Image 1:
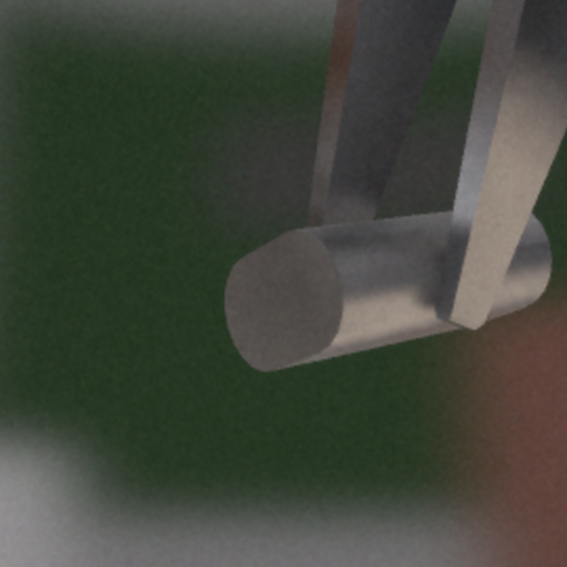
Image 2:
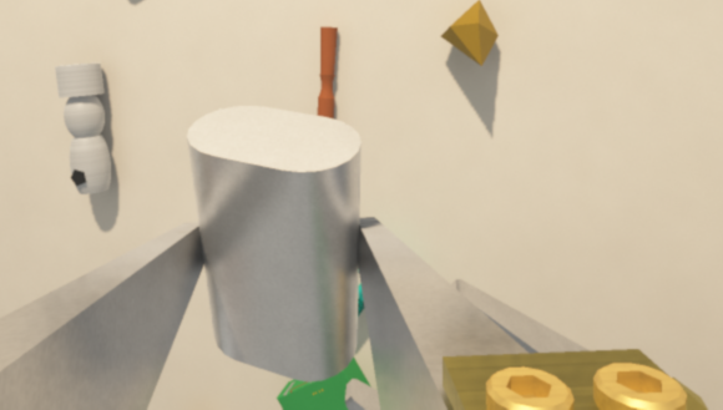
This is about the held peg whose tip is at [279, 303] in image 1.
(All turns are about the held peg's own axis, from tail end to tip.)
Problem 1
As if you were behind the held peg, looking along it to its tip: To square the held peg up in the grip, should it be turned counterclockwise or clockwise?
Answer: Counterclockwise
